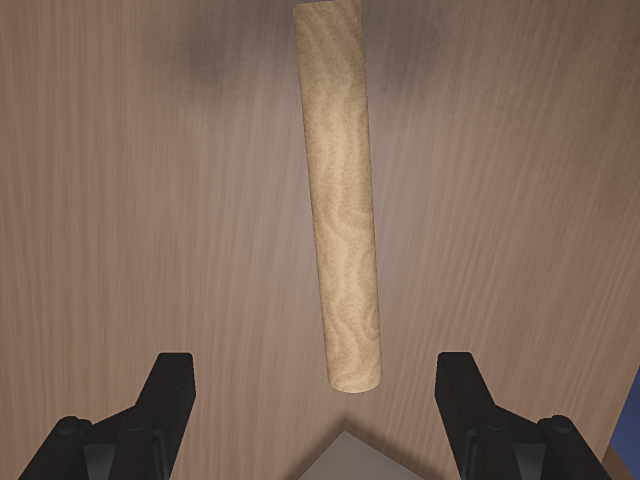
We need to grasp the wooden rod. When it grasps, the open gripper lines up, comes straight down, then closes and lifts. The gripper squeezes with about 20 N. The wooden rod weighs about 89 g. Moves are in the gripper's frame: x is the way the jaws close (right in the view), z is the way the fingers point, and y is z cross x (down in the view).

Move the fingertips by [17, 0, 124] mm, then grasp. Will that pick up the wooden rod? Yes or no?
No
